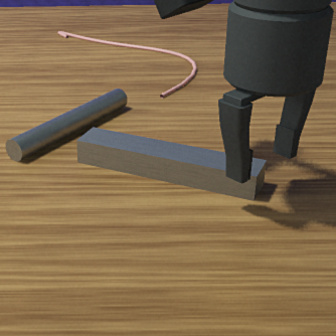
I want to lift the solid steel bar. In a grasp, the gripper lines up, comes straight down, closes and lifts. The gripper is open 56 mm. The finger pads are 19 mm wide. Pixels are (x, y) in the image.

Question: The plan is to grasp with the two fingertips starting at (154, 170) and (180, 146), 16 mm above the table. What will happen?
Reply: It's held firmly, and lifts cleanly.
